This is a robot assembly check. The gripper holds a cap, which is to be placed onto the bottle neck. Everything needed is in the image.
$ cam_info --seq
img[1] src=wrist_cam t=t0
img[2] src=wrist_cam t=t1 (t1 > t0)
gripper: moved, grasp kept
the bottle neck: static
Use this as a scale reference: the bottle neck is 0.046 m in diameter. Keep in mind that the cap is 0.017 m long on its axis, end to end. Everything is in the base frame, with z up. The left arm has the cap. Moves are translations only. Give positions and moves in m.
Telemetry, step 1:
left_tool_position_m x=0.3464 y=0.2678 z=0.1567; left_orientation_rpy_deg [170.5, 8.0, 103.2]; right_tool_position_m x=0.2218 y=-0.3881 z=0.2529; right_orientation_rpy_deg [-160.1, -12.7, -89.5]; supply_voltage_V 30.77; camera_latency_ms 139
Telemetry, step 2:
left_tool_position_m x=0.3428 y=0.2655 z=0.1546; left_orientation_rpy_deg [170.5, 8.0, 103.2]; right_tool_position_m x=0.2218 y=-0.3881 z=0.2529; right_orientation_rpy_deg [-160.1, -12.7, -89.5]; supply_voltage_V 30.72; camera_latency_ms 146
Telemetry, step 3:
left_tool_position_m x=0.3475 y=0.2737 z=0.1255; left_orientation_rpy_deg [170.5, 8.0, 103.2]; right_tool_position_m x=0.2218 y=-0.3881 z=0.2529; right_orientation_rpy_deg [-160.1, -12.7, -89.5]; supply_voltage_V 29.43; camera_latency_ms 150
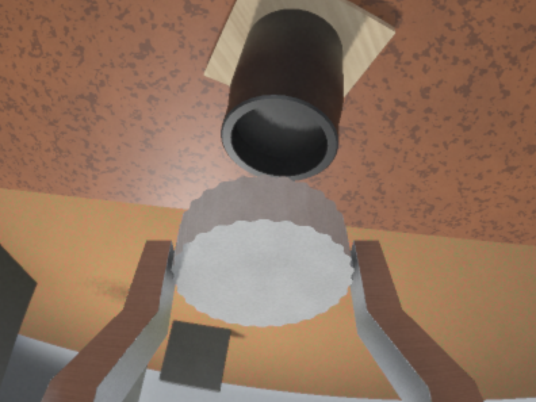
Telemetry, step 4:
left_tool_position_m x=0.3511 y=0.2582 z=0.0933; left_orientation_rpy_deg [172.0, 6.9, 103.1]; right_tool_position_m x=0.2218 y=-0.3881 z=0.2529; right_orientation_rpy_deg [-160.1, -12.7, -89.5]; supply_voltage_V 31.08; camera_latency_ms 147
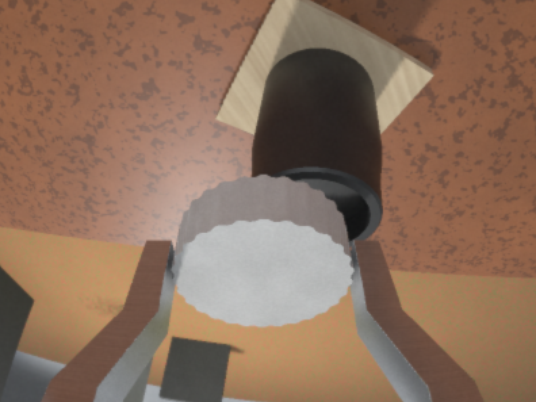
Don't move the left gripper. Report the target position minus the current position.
x=0.0000 y=0.0000 z=0.0000
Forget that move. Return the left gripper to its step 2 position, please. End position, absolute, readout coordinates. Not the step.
x=0.3428 y=0.2655 z=0.1546
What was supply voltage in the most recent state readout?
31.08 V
